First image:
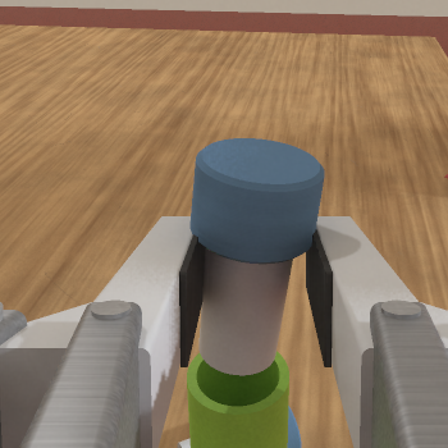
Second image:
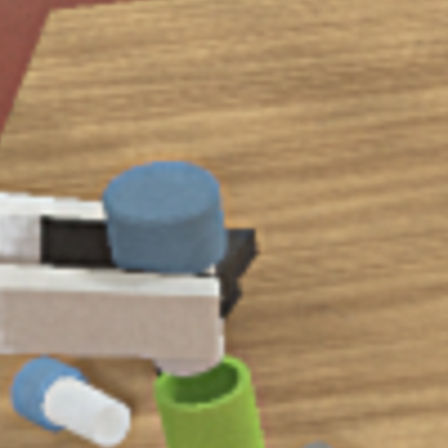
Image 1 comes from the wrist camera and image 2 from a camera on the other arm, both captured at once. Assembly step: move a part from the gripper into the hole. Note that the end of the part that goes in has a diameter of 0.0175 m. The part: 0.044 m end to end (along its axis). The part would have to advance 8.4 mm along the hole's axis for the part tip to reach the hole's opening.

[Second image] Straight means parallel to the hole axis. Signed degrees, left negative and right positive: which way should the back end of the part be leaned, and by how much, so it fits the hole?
-2°
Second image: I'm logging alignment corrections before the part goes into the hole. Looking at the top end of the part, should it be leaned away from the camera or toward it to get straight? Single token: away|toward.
away
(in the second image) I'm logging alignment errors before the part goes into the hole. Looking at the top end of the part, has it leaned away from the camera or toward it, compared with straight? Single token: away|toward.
toward
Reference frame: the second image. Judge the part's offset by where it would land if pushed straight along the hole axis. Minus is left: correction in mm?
1 mm
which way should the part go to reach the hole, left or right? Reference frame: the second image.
right
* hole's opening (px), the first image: (238, 373)
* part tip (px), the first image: (237, 348)
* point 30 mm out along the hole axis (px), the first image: (236, 258)
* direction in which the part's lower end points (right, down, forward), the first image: [-0.11, 0.93, 0.34]
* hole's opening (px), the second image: (201, 382)
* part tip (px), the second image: (188, 352)
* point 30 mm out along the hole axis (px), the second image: (176, 269)
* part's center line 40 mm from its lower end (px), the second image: (162, 203)
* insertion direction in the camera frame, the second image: [0.09, 0.80, 0.59]
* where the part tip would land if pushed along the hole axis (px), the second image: (195, 383)
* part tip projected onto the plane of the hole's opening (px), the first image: (237, 378)
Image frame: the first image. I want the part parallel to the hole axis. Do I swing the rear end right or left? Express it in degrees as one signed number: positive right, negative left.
-7
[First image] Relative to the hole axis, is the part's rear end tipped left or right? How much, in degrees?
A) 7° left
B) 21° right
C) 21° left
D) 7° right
D
